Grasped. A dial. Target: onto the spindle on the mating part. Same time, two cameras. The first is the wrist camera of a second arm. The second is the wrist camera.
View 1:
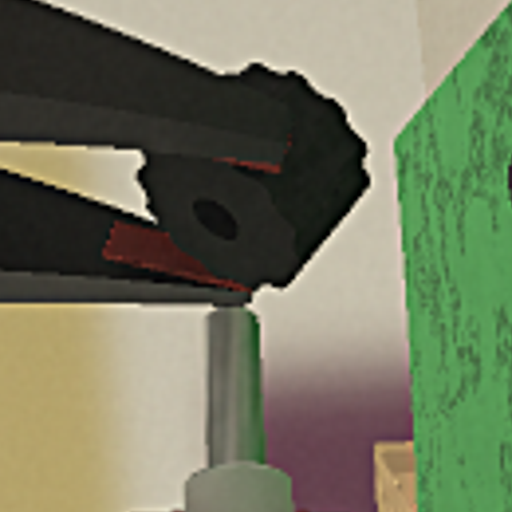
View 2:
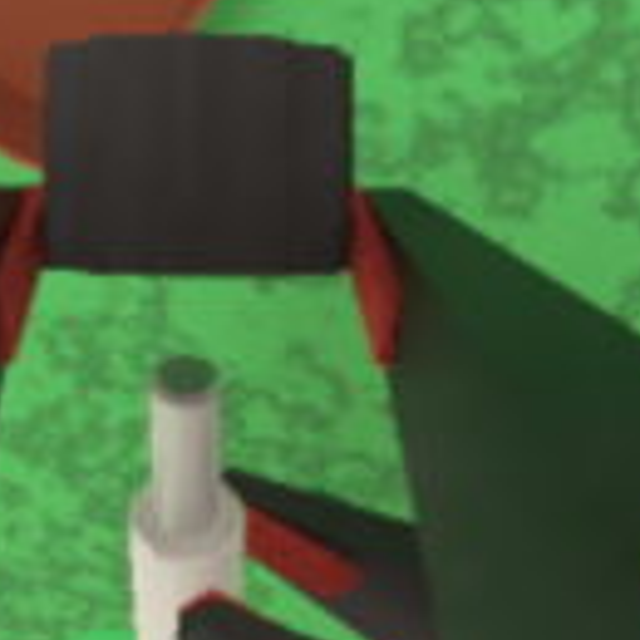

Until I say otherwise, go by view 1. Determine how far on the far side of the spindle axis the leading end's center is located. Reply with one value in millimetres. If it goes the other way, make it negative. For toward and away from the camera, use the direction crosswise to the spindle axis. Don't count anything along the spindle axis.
-1

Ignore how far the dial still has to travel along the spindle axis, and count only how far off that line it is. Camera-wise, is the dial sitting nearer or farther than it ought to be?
nearer

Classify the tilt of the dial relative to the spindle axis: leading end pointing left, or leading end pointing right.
left

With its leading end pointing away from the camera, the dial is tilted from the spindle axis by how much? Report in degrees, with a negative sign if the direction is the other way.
-4
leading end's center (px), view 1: (215, 219)
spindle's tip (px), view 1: (230, 316)
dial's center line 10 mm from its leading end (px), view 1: (251, 180)
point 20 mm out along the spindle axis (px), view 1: (225, 207)
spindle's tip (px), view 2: (186, 375)
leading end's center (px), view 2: (195, 268)
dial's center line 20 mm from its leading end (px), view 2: (198, 66)
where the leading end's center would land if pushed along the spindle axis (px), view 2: (194, 386)
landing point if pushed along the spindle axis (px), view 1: (219, 312)

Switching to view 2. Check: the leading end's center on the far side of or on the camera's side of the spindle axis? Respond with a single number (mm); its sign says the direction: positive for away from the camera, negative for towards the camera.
-2

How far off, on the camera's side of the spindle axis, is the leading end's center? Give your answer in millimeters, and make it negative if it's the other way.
2
